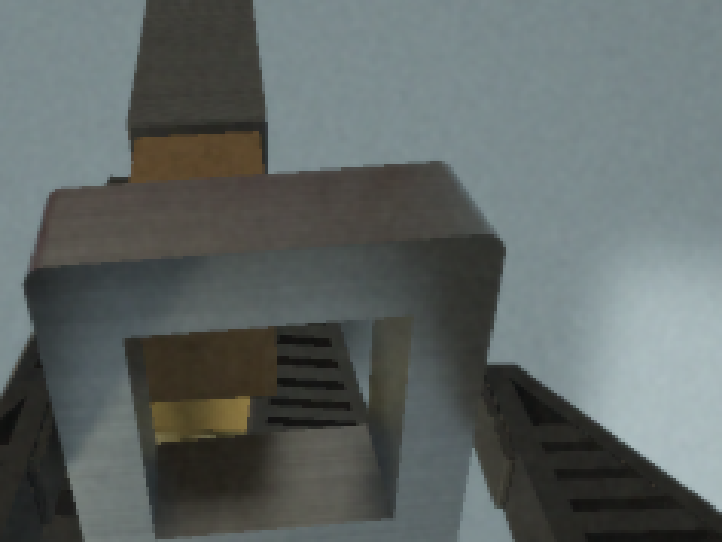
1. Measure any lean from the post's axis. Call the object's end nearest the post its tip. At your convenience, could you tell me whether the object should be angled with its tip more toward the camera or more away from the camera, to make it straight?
Toward
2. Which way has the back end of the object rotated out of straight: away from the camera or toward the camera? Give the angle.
Toward the camera, 5°
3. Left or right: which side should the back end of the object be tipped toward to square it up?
Left
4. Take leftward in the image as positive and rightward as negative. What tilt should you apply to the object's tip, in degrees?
-2°
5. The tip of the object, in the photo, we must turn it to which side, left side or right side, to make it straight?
right
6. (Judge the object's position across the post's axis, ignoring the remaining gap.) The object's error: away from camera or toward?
Toward the camera.
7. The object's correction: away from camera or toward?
Away from the camera.
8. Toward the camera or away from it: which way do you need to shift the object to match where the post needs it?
Away
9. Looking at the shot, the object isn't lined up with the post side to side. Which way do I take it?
Left
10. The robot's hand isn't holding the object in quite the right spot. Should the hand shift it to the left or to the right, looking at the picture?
It should shift it to the left.
